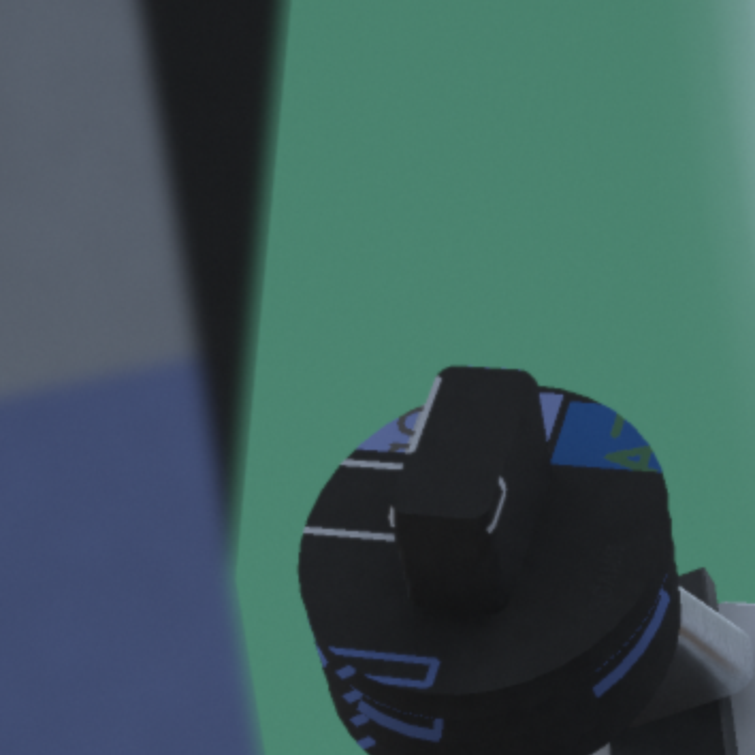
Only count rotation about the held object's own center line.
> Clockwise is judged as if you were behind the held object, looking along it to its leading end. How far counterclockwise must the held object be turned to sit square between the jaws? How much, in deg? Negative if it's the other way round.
-17
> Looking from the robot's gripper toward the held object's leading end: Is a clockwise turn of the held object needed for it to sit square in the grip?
Yes
